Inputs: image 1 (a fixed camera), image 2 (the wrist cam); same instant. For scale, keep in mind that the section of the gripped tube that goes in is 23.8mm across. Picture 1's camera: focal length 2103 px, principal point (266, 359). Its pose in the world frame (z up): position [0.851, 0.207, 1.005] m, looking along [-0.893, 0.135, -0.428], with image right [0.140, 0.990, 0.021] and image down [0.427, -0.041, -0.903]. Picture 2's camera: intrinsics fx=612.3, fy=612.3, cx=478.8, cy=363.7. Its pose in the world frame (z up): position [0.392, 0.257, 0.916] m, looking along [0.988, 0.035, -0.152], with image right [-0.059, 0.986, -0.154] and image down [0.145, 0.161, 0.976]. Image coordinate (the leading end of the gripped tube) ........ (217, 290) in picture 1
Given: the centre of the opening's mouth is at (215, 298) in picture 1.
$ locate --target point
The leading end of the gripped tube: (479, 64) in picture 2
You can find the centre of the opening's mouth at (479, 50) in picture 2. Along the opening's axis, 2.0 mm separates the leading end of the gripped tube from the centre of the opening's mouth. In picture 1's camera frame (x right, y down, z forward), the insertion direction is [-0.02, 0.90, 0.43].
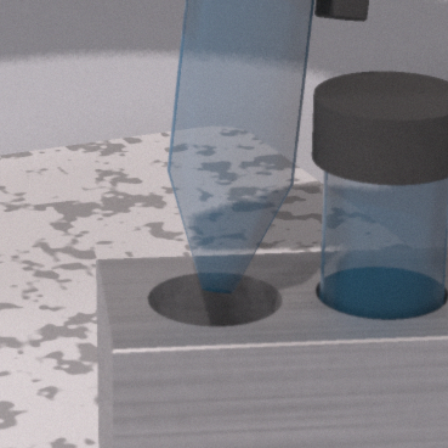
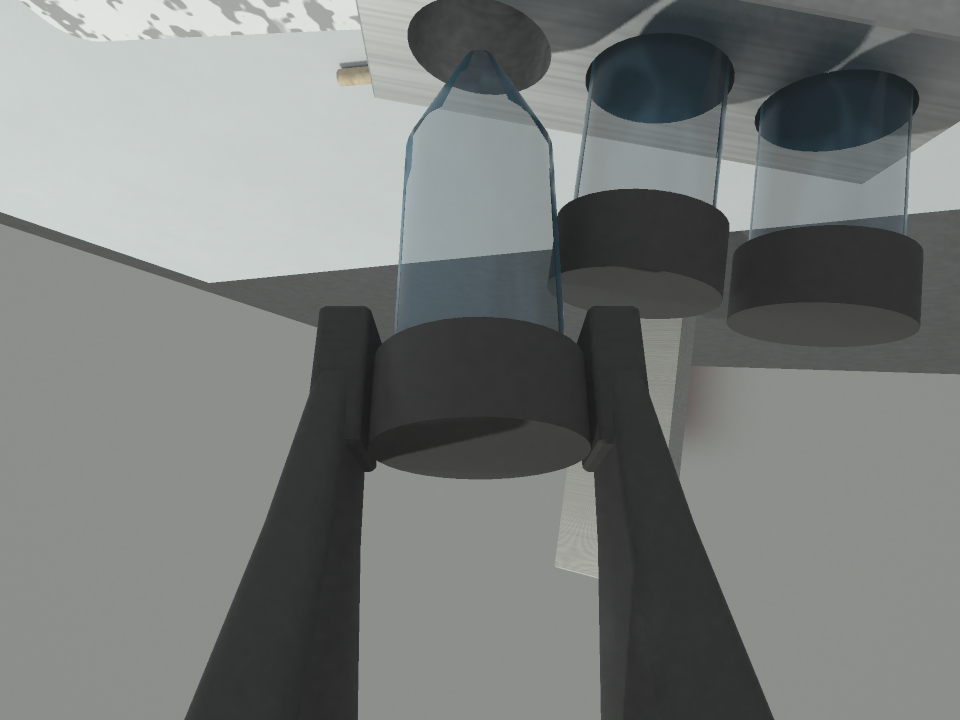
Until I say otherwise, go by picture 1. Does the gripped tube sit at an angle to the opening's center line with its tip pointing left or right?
Left
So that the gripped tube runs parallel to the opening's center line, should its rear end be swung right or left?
Left
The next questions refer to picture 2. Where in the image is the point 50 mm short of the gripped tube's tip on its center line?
(479, 313)
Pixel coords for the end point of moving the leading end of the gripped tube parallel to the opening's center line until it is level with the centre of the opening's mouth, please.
(481, 54)
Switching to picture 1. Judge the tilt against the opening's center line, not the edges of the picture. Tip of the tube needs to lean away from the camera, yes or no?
Yes
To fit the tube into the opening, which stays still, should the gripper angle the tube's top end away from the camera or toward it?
Angle the top end 17 degrees toward the camera.
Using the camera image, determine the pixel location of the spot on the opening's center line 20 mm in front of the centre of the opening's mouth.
(216, 199)
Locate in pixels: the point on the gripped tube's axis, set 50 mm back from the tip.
(247, 22)
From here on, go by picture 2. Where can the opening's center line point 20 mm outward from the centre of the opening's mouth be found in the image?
(461, 156)
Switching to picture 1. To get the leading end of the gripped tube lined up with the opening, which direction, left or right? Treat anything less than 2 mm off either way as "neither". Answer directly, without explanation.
neither
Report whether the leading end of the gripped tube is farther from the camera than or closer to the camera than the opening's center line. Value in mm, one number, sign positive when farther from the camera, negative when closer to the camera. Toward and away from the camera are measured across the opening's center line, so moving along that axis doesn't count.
-0.7
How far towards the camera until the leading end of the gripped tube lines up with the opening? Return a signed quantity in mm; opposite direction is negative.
-0.7
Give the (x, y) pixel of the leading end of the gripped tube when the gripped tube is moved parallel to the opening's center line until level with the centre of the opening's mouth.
(217, 300)
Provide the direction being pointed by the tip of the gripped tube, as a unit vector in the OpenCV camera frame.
[-0.11, 0.98, 0.15]
